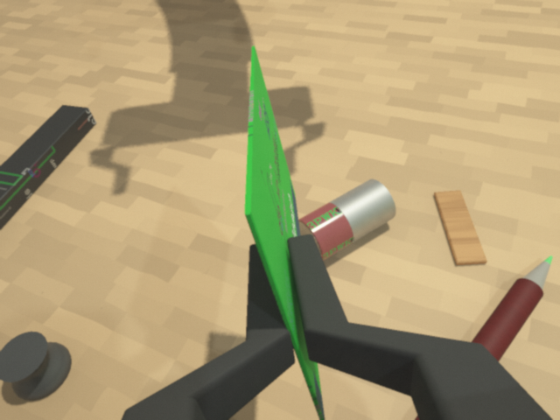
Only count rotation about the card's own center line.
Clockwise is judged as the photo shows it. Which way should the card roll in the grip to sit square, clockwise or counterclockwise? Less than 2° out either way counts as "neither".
clockwise
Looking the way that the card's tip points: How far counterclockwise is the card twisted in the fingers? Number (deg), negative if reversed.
6.0
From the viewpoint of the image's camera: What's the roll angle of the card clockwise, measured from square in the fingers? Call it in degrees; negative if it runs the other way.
-6.0
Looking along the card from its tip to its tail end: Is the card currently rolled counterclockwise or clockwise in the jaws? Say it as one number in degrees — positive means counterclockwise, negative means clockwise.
-6.0
